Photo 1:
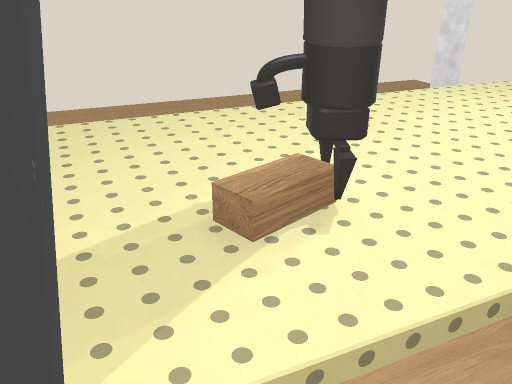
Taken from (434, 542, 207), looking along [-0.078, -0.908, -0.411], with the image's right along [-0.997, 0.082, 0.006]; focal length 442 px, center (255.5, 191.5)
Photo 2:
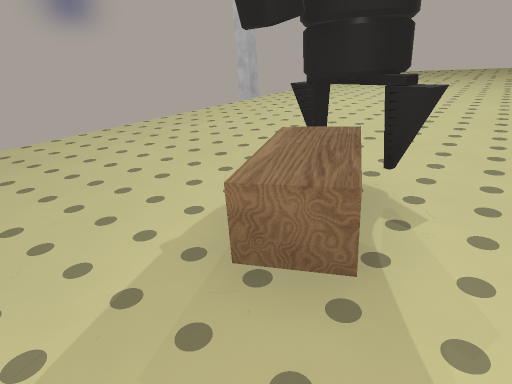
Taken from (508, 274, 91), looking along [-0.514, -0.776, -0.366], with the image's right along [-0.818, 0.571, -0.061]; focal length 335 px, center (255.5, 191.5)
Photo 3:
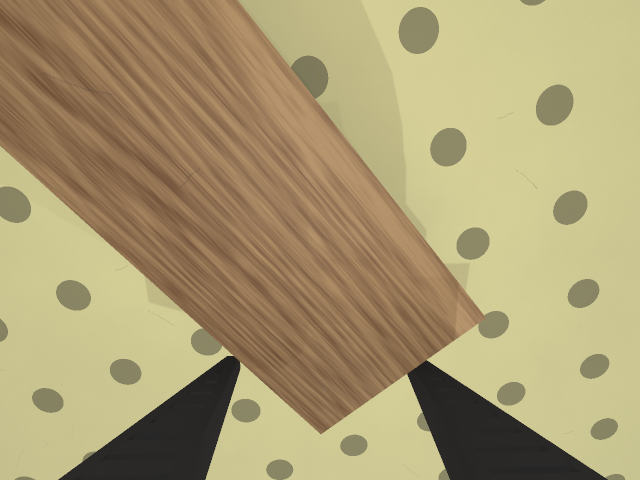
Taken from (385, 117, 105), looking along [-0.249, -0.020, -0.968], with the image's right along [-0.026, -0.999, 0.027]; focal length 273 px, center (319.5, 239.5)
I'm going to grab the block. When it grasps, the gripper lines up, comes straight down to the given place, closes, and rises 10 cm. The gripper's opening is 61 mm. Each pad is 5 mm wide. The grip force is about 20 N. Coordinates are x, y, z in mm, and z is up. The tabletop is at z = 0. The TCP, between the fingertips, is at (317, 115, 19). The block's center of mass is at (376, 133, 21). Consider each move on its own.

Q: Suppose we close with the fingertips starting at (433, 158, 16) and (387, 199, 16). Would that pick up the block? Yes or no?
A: No

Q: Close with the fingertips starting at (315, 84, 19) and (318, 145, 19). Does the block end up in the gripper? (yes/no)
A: no
